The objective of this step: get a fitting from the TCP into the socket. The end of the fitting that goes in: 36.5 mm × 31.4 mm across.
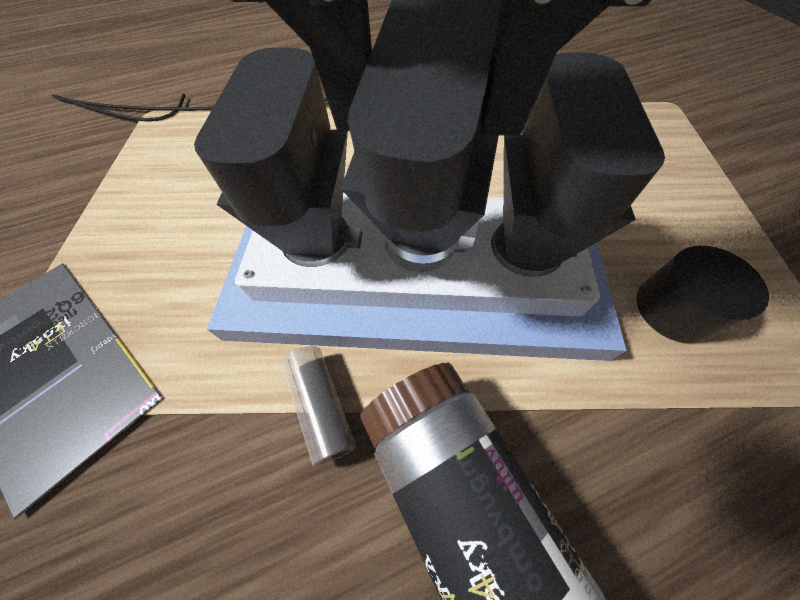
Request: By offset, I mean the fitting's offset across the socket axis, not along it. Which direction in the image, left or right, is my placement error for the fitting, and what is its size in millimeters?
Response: Right, 1.0 mm
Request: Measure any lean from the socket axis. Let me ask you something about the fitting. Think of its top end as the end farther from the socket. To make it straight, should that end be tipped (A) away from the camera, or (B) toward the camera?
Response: A
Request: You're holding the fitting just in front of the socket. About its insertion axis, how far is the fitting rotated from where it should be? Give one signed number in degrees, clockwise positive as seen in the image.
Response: +10°
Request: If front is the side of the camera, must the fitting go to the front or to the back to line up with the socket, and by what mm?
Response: To the back, 6.4 mm.
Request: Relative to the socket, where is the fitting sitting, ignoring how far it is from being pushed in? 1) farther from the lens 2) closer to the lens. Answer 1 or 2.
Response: 2
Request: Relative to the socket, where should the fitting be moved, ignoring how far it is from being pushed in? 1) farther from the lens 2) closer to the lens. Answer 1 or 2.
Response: 1
